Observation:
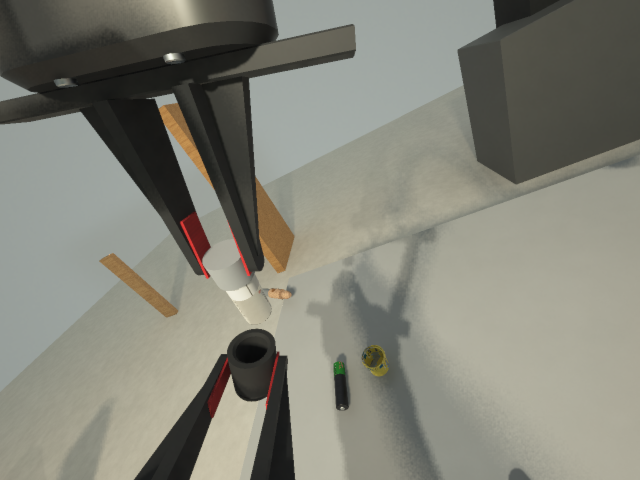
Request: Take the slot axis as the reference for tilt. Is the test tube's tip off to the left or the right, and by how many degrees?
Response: The right, 14.1°

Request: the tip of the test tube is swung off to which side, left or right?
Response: right

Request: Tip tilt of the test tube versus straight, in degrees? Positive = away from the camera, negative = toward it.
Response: +11.8°

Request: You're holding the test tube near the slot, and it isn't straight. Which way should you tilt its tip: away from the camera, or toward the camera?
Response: toward

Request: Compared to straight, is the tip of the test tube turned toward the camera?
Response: No

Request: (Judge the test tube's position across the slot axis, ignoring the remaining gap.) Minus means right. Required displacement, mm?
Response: 6.4 mm

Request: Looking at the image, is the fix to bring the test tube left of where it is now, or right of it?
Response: The fix is to bring it left.

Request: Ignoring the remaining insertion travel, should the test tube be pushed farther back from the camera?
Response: No.
